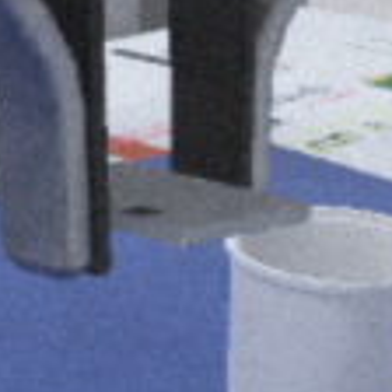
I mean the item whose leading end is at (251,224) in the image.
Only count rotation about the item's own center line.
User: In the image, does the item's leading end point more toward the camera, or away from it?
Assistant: toward

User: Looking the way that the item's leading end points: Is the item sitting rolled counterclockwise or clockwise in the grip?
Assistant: counterclockwise

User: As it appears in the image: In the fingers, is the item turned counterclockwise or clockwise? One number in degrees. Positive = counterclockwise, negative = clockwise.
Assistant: -4
